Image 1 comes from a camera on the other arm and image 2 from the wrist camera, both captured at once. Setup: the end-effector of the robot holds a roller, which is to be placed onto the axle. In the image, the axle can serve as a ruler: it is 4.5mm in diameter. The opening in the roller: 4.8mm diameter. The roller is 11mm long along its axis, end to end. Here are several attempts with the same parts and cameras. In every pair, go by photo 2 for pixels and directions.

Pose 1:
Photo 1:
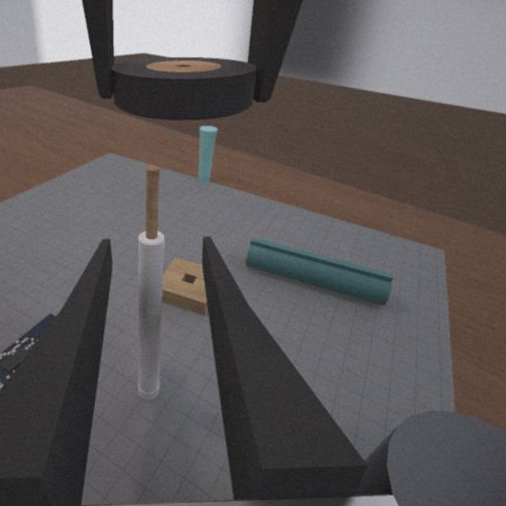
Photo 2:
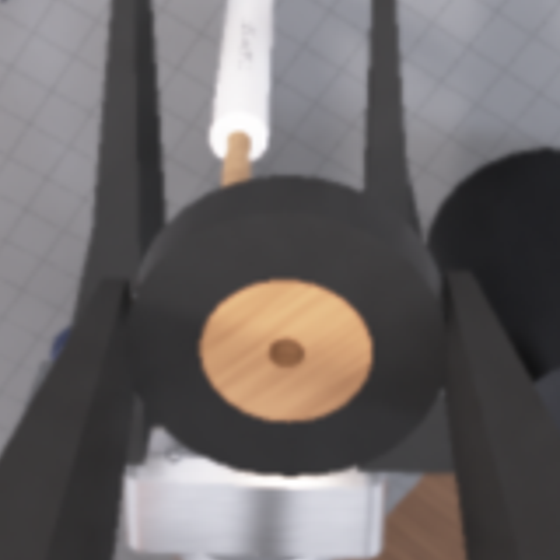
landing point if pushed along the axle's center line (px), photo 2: [290, 222]

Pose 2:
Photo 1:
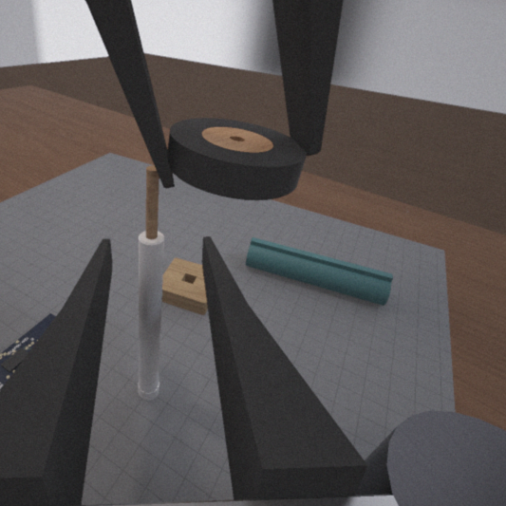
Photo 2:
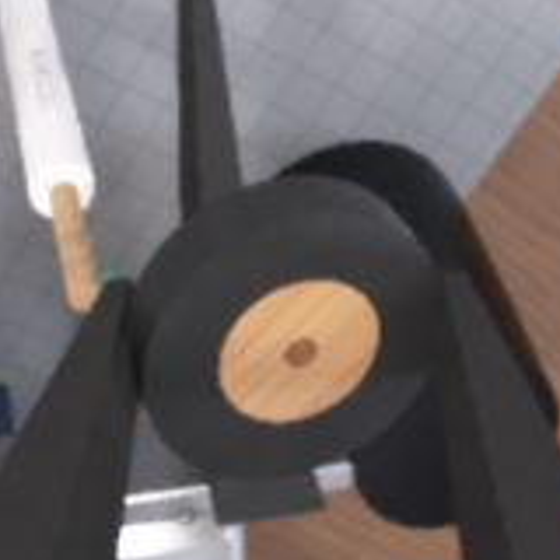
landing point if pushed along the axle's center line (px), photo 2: [270, 298]

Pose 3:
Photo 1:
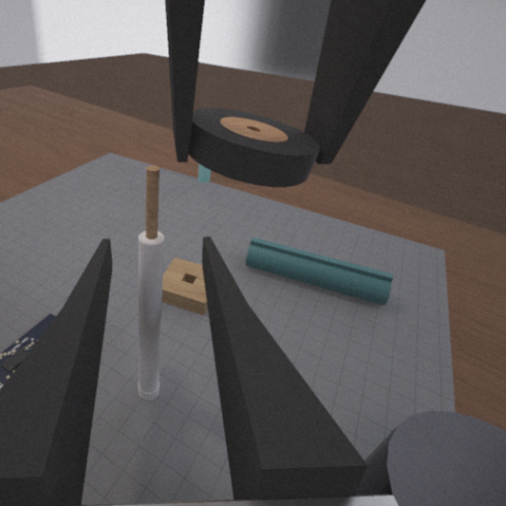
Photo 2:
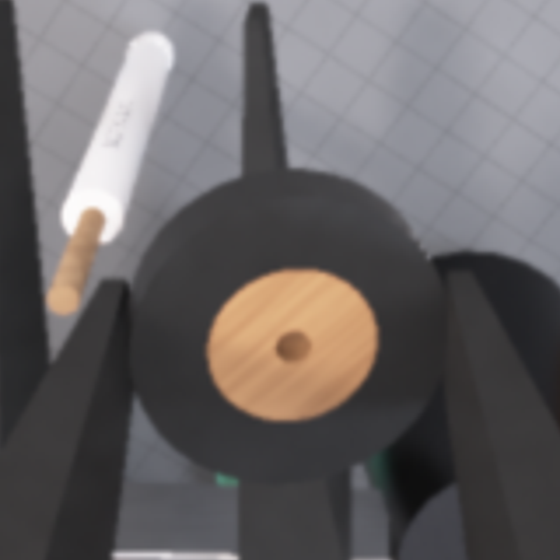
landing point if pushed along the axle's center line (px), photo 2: [282, 295]
